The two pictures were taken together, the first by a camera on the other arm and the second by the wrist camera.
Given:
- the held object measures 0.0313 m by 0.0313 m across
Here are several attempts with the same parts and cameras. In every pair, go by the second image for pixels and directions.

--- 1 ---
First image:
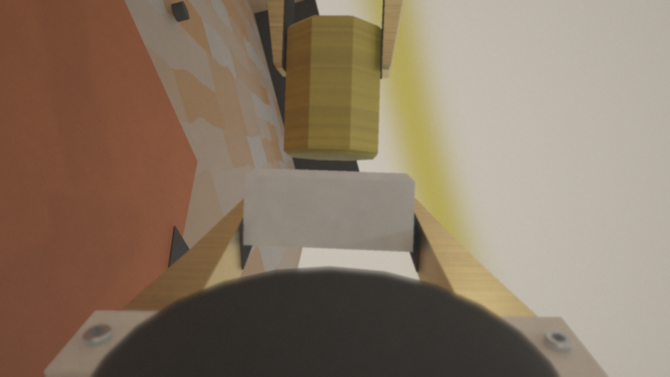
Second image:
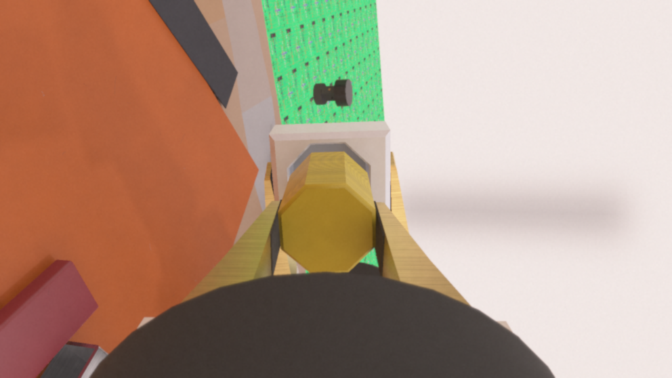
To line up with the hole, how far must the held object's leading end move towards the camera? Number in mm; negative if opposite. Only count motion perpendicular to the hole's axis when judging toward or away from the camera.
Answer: 0

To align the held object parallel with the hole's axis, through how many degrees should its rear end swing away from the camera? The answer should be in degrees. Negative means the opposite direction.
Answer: 0
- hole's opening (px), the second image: (329, 183)
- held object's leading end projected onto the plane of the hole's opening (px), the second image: (329, 183)

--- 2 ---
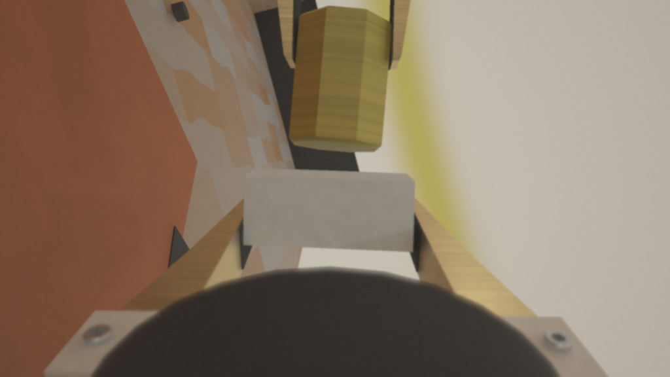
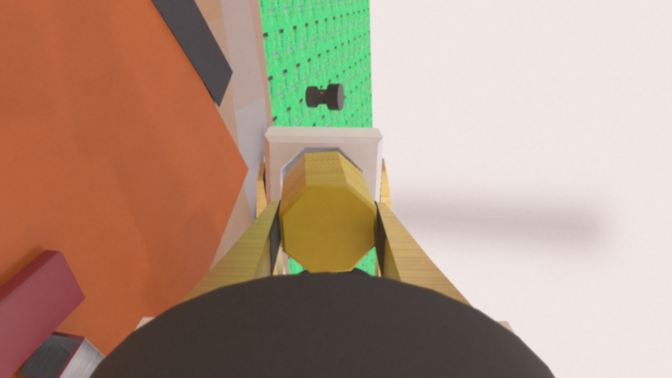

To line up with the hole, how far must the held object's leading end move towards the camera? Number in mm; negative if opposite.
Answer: -2

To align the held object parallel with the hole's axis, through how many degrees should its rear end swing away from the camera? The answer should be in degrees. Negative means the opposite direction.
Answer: 0
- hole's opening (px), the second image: (321, 186)
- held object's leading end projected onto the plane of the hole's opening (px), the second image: (323, 181)

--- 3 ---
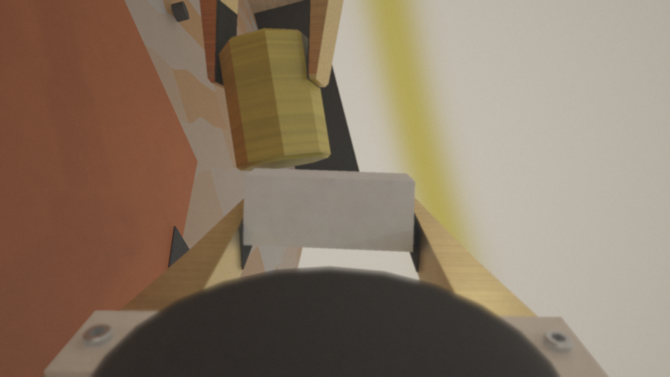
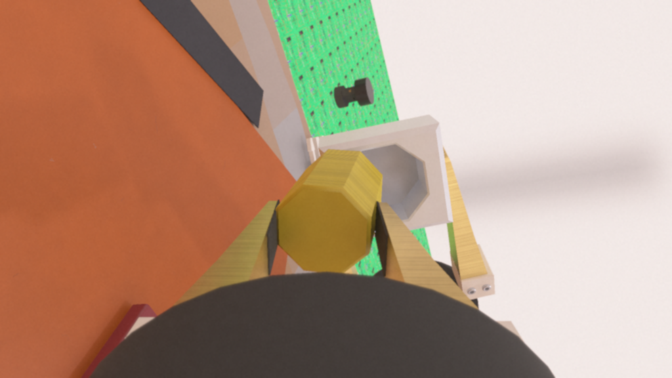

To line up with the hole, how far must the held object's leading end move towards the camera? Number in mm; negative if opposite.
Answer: -5
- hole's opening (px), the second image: (385, 186)
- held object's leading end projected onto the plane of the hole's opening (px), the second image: (343, 183)

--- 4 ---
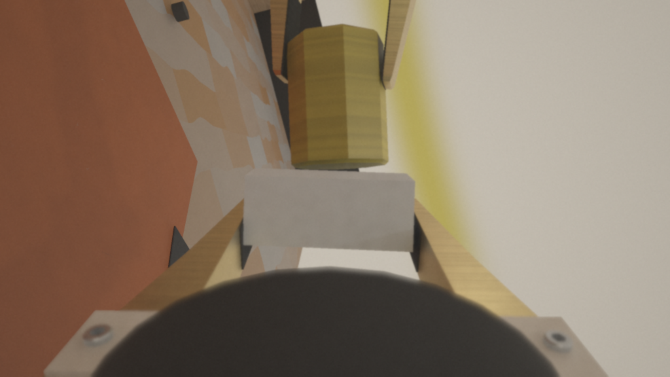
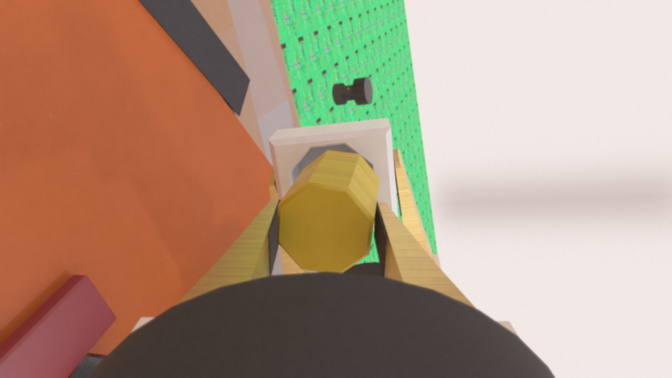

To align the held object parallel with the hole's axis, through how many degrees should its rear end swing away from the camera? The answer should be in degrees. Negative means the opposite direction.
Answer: -1
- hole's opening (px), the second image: (332, 185)
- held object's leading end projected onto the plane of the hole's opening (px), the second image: (340, 185)
